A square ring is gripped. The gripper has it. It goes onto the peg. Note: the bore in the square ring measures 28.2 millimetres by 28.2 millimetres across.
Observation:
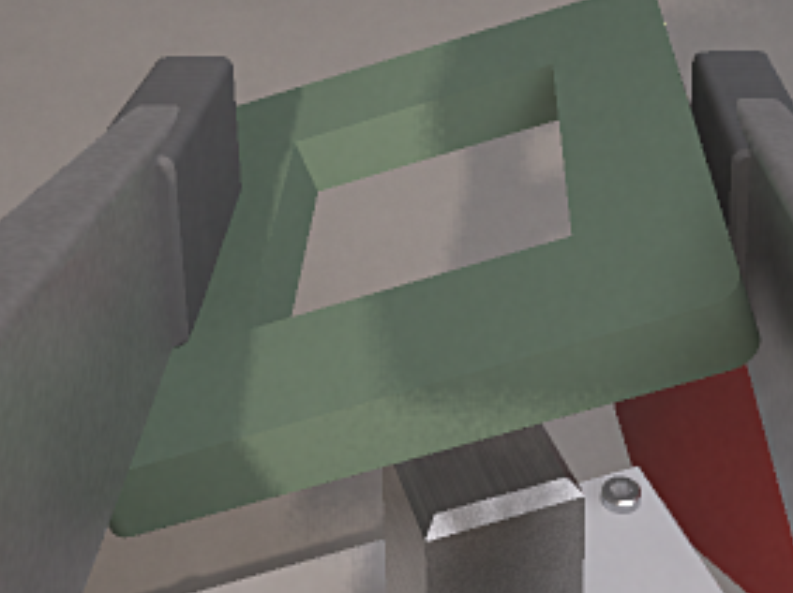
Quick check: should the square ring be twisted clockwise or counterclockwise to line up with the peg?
counterclockwise

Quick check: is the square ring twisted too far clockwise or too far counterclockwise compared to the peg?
clockwise

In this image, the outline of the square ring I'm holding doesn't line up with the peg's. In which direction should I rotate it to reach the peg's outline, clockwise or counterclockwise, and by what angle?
Counterclockwise, 20°.

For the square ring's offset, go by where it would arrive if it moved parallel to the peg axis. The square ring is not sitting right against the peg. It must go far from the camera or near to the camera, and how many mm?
Far from the camera, by 2 mm.

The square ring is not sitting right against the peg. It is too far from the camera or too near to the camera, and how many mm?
Too near to the camera, by 2 mm.

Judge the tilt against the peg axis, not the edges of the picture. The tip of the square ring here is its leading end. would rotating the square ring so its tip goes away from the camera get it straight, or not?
no

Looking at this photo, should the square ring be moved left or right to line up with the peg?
It should be moved right.

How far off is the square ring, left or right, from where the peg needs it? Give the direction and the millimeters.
4 mm left

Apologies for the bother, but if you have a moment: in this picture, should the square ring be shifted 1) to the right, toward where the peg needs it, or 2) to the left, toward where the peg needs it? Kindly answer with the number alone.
1

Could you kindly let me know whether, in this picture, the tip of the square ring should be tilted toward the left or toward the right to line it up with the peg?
The tip should be tilted toward the left.

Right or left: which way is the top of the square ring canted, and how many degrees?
Left, 18 degrees

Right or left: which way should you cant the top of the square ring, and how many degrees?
Right, 18 degrees
